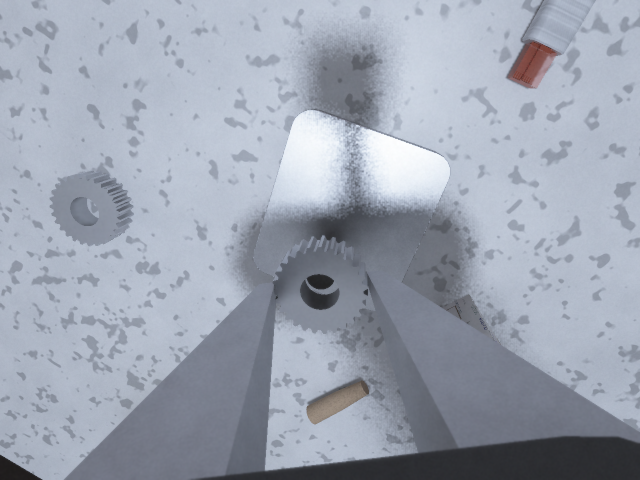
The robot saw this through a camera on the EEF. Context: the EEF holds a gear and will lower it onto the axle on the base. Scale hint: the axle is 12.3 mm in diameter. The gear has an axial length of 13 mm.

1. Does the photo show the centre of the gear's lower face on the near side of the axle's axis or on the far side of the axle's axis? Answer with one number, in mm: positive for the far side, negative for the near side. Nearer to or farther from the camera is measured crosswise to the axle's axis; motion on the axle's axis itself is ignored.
-0.4
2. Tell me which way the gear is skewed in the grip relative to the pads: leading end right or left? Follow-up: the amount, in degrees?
9° right
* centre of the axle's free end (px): [320, 276]
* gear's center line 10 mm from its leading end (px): [320, 288]
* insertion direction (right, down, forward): [0.10, -0.33, 0.94]
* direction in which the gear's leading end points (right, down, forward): [0.11, -0.33, 0.94]
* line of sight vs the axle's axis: 25°
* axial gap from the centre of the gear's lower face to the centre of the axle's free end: 1.5 mm
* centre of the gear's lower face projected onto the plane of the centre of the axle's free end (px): [323, 276]
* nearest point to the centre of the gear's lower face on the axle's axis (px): [320, 278]
